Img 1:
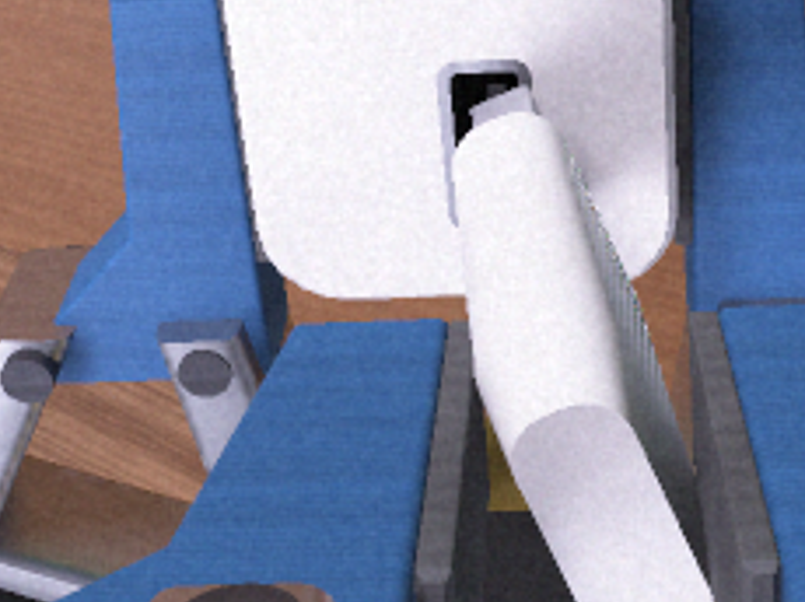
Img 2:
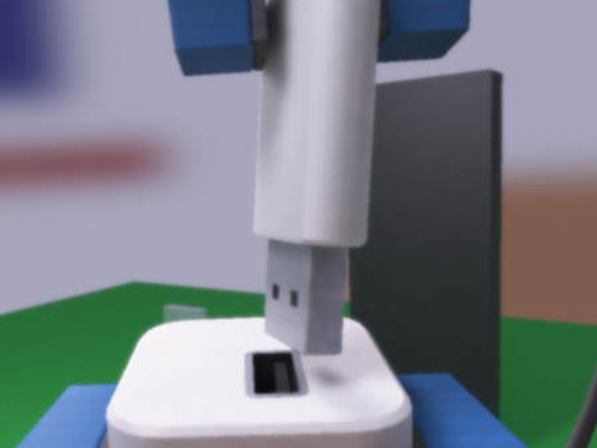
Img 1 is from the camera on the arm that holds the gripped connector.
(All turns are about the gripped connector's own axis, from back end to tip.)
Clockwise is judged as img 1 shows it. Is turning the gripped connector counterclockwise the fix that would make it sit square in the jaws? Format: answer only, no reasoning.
no
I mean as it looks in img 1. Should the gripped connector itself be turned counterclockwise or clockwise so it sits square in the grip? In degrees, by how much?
clockwise, 20°
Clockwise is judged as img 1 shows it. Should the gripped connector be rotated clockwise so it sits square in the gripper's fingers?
yes
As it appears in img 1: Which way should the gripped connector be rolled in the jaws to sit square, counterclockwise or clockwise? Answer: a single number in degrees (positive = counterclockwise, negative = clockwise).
-20
